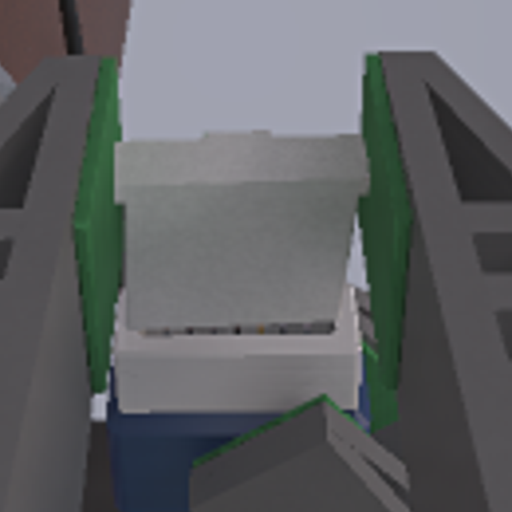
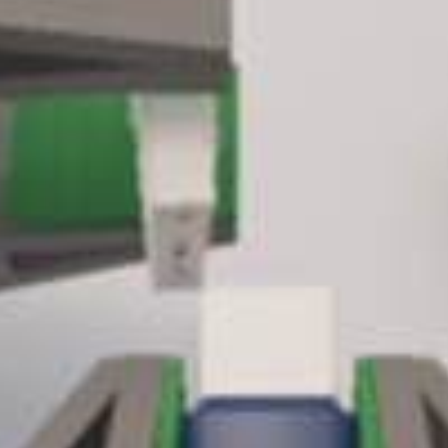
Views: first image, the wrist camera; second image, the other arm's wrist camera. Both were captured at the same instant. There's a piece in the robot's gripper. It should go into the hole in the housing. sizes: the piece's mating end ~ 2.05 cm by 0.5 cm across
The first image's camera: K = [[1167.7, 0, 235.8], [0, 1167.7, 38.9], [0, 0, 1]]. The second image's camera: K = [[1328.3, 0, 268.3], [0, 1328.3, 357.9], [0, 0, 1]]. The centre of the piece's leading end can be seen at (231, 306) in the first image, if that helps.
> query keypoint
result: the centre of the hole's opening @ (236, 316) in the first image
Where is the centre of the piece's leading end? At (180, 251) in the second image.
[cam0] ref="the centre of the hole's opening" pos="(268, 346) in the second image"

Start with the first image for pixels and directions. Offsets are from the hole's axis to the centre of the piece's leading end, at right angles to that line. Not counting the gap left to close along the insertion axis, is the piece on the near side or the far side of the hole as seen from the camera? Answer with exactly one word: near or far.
near

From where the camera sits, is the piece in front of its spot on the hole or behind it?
in front

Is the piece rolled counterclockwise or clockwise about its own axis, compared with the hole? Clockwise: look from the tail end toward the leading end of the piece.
counterclockwise

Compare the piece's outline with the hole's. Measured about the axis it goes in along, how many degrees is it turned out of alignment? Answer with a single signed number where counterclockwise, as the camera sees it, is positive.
+5 degrees

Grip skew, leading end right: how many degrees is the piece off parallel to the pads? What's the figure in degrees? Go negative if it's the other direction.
-4

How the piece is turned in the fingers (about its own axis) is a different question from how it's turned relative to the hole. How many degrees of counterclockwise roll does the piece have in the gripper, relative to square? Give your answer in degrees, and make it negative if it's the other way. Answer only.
5

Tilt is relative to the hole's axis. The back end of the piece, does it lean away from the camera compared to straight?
No

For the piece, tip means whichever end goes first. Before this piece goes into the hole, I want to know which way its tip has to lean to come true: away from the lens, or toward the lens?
Toward the lens
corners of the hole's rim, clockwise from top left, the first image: (140, 300), (332, 297), (336, 333), (137, 336)
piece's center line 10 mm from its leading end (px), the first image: (236, 235)
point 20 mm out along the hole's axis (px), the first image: (234, 167)
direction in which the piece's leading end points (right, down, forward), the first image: [-0.05, 0.79, 0.61]
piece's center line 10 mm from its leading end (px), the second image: (170, 148)
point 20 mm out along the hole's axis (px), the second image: (268, 140)
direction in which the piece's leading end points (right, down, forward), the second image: [0.10, 0.95, -0.29]
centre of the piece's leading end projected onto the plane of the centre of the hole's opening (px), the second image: (177, 348)
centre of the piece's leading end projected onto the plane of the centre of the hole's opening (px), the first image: (232, 372)
